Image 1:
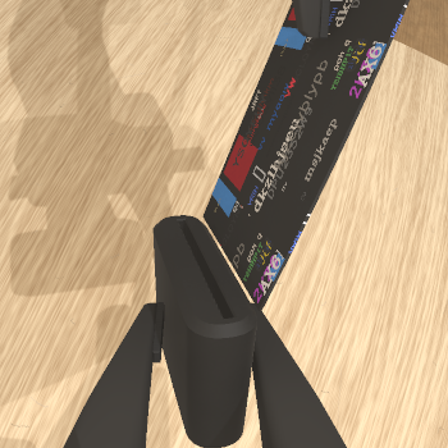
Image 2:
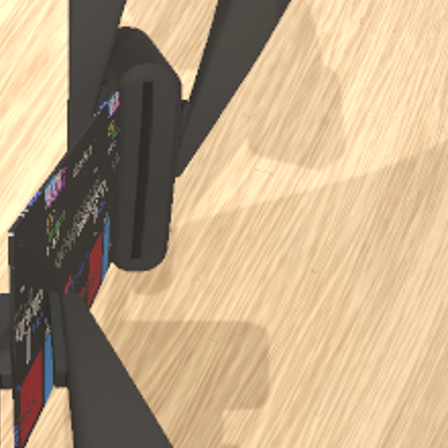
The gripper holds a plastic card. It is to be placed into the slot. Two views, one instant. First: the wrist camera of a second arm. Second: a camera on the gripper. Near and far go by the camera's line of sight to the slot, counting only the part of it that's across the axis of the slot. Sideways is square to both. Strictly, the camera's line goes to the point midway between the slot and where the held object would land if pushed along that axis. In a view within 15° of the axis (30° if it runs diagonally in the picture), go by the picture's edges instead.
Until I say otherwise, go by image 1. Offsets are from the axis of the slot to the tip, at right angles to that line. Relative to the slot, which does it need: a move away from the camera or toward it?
toward
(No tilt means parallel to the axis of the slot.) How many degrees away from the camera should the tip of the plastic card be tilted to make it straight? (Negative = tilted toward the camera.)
5.7°
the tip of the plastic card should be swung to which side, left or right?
right
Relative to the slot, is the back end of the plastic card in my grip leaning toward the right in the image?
Yes
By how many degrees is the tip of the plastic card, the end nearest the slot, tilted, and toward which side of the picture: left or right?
19.7° to the left
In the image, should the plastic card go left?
Yes
